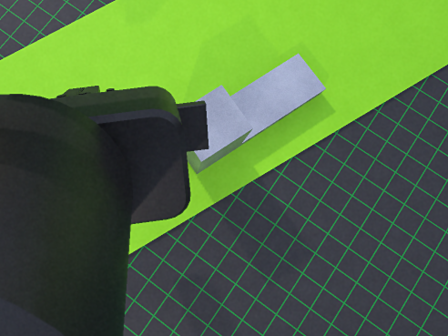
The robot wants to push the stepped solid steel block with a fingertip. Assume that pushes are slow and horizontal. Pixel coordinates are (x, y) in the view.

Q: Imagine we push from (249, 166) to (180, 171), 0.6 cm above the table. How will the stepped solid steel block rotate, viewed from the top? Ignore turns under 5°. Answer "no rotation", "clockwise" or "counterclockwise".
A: clockwise
